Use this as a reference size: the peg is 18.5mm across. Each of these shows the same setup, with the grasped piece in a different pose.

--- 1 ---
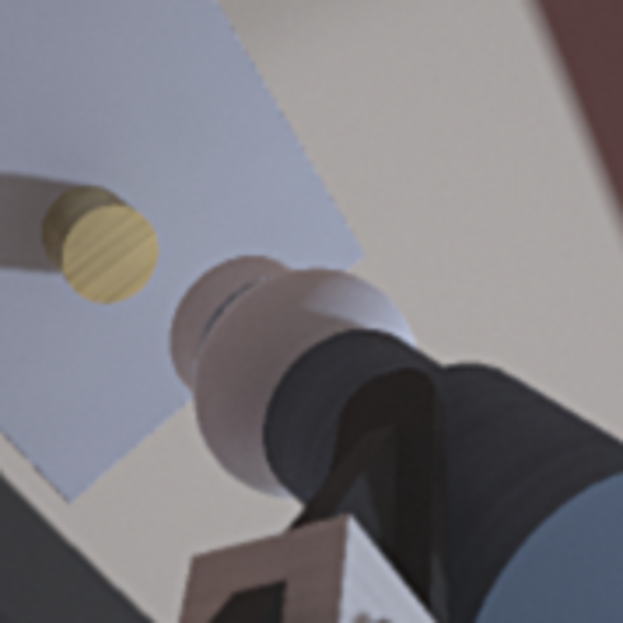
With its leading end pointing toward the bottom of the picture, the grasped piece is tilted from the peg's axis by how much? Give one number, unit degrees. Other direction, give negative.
0

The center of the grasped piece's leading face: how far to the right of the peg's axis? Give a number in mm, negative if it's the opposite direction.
6.8

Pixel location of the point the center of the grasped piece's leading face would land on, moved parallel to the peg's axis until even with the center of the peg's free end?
[146, 249]

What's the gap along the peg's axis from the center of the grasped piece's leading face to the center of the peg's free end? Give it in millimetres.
45.9 mm

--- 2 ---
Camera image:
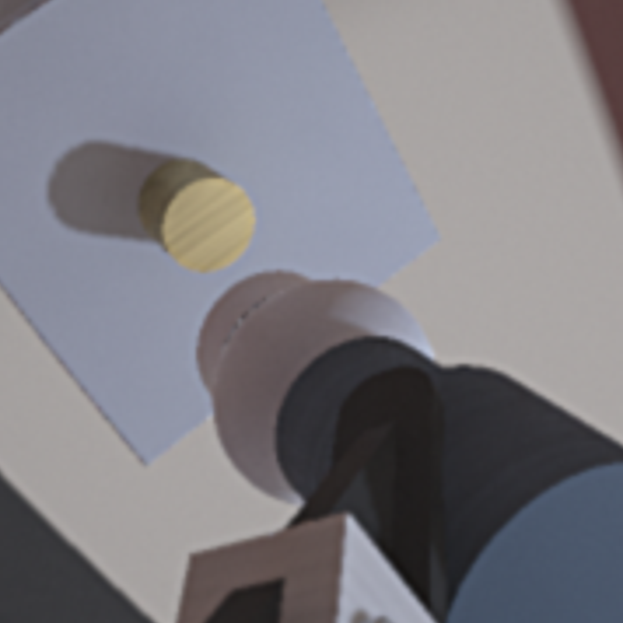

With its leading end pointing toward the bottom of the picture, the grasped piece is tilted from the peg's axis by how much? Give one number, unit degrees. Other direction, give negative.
4

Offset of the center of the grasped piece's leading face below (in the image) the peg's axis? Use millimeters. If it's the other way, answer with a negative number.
3.7

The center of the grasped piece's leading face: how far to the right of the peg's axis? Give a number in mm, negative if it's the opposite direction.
-7.8

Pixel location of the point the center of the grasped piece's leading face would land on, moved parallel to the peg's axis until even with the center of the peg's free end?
[173, 252]

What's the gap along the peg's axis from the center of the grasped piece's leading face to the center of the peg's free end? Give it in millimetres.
47.7 mm

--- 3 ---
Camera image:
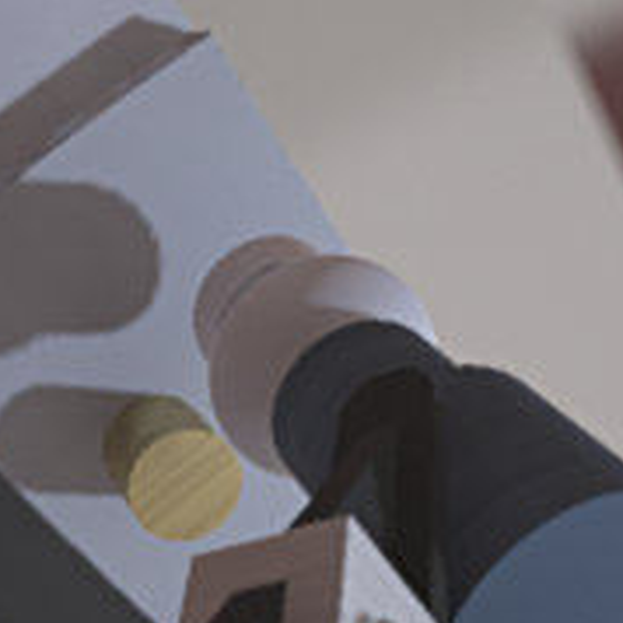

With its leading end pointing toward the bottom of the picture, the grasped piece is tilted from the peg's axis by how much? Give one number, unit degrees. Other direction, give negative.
-9

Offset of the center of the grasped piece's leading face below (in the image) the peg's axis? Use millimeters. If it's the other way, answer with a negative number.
-26.6

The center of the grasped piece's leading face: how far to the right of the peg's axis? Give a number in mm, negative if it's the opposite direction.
14.0

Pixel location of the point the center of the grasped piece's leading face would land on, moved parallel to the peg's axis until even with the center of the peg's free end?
[259, 305]

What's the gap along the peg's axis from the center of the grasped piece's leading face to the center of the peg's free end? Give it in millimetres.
3.5 mm

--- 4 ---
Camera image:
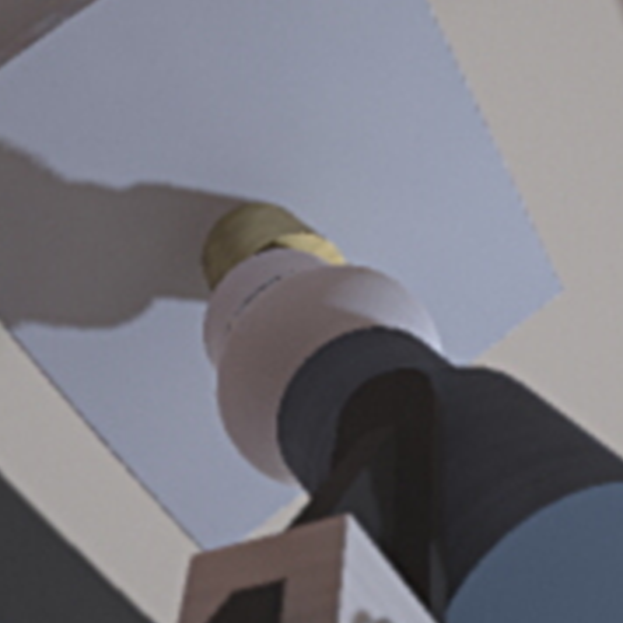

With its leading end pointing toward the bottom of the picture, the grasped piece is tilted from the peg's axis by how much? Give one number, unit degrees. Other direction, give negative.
2

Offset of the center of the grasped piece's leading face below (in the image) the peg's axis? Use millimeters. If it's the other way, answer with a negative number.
3.0

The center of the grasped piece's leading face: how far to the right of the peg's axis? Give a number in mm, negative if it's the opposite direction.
-3.9

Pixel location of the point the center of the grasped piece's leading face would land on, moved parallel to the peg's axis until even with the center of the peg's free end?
[271, 316]

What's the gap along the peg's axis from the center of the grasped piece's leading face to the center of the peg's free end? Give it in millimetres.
3.0 mm

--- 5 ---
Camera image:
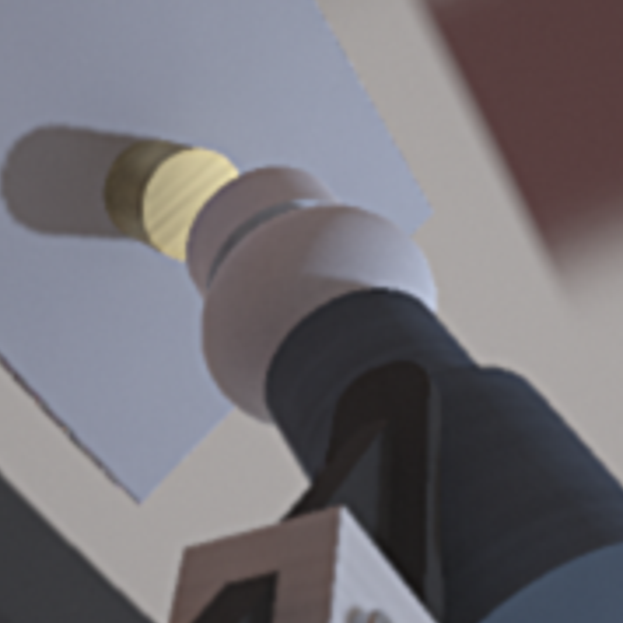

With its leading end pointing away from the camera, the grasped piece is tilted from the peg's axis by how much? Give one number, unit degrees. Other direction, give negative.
1

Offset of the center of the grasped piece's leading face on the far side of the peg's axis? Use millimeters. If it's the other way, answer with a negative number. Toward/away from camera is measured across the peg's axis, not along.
-1.2

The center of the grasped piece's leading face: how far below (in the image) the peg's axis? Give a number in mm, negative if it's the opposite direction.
1.3

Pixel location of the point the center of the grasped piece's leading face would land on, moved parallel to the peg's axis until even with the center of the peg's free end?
[186, 211]

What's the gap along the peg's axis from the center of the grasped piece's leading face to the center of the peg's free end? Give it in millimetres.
25.7 mm

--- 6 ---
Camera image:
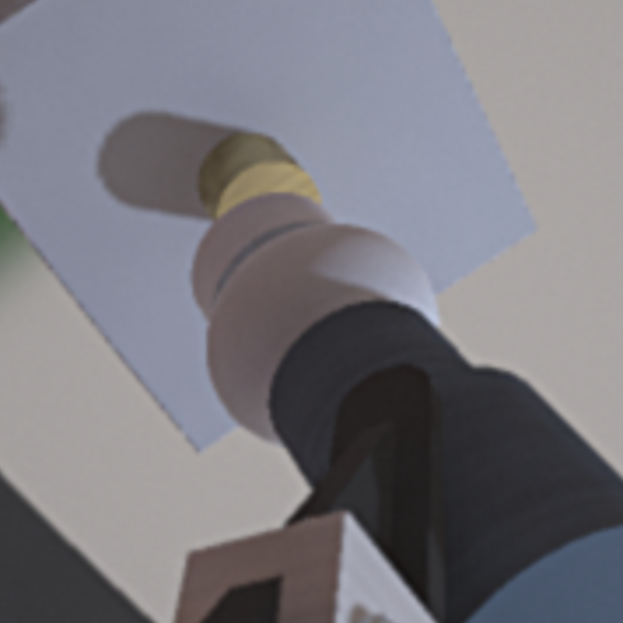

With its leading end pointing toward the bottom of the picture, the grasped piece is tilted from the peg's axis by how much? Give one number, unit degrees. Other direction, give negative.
-4

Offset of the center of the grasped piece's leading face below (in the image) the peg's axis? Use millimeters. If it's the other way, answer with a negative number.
-4.0

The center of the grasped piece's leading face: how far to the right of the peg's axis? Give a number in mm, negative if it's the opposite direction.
-7.4

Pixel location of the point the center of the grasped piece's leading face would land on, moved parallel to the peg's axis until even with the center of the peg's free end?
[225, 199]

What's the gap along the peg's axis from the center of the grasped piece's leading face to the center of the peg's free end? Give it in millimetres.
28.6 mm

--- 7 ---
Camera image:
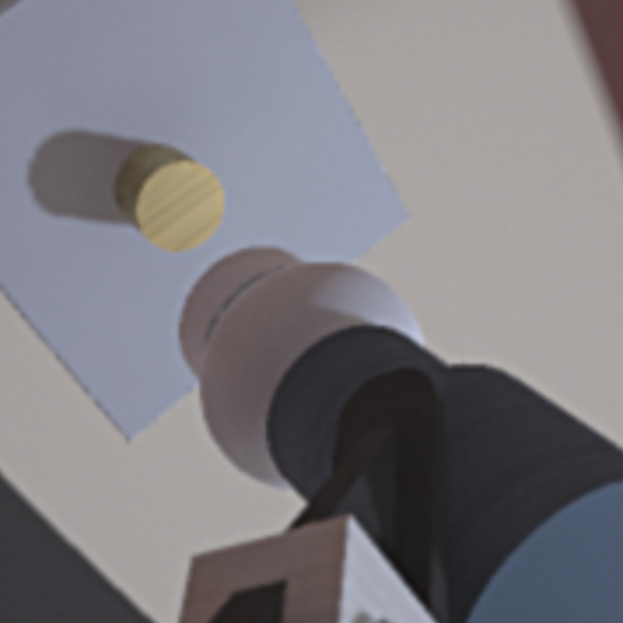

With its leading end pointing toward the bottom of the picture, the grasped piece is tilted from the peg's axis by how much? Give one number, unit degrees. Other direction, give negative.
0

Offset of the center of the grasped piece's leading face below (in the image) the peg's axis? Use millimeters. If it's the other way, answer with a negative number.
0.4

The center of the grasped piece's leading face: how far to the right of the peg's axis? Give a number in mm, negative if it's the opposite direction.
-8.6

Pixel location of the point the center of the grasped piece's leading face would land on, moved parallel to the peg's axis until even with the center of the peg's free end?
[140, 217]

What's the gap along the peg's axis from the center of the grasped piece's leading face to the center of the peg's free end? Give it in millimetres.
59.7 mm

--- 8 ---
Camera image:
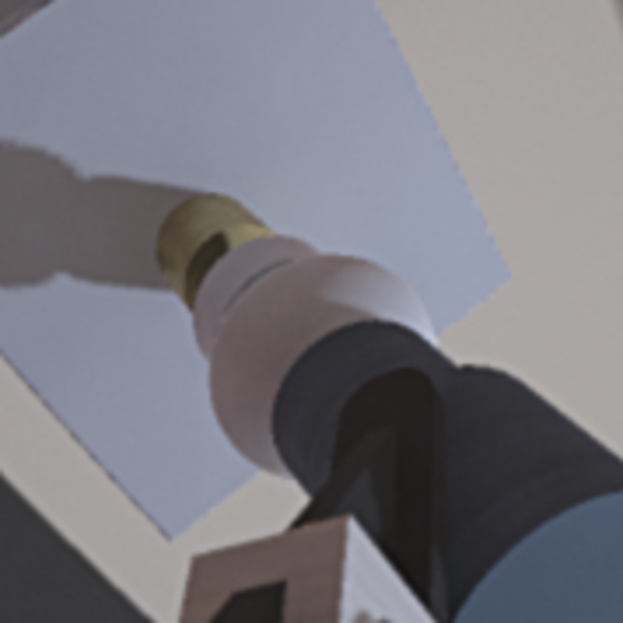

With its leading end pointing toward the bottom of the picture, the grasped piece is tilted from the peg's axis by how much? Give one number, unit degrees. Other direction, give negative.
0

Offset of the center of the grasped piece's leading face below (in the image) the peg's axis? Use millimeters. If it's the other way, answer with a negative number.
0.0

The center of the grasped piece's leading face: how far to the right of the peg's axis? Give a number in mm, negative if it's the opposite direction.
0.0

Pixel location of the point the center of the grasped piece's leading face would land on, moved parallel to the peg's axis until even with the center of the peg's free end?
[240, 280]

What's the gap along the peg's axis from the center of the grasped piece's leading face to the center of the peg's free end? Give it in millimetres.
12.6 mm
